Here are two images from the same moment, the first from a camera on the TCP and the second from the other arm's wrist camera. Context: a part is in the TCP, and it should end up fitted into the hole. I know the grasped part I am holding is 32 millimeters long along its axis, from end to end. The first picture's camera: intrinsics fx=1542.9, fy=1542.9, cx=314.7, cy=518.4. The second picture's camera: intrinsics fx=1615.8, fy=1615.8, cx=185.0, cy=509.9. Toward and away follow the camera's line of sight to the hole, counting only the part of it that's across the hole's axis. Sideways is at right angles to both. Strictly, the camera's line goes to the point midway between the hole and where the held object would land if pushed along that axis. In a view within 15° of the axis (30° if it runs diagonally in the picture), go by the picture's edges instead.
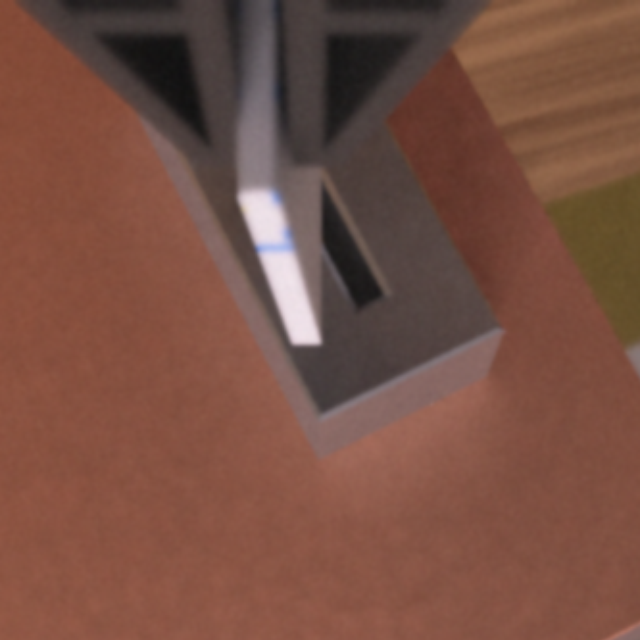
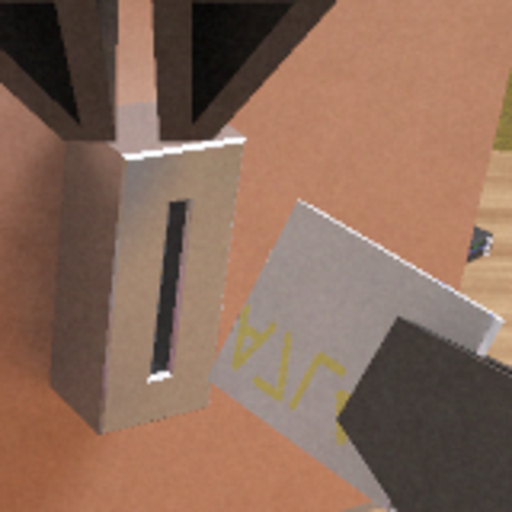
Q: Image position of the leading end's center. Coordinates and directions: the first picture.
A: (306, 190)

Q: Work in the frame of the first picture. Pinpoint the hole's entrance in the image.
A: (304, 177)

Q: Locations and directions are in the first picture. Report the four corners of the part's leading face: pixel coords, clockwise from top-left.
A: (293, 41), (320, 40), (321, 344), (293, 345)

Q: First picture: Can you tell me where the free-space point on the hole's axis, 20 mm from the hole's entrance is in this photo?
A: (302, 63)

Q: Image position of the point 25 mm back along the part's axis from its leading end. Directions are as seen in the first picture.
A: (271, 43)

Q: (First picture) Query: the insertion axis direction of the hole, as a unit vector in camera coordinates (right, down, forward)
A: [0.00, 0.19, 0.98]

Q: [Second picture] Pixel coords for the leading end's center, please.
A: (255, 292)

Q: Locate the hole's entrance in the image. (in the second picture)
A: (170, 292)

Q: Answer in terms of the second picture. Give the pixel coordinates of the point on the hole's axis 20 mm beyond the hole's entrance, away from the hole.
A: (260, 368)

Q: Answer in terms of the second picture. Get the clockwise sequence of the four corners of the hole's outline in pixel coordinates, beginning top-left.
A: (171, 205), (190, 202), (169, 373), (152, 377)

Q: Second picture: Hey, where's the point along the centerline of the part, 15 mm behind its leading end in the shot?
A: (339, 347)

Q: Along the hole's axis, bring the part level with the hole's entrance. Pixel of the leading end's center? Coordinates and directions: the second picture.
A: (195, 244)

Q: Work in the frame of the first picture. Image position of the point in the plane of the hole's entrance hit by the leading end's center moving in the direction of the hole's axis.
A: (307, 254)

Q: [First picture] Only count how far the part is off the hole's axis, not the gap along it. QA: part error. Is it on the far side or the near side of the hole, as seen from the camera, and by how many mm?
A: Near side, 7 mm

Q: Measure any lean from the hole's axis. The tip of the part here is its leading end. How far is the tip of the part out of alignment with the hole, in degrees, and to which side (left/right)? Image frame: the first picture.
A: 4.6 degrees, right

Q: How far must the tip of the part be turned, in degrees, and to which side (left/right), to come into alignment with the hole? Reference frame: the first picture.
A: 4.6 degrees, left

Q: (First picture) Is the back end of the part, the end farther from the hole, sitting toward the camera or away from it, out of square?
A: Toward the camera

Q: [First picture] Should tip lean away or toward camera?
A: toward

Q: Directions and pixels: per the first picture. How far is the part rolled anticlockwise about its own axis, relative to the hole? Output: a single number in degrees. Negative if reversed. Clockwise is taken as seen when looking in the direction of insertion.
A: -27.1

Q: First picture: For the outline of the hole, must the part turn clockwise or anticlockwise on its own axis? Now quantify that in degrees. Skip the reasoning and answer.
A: anticlockwise, 27.1 deg

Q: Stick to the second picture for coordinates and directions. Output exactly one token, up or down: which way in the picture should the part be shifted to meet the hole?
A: down

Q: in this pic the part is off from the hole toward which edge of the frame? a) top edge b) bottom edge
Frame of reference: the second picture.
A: a
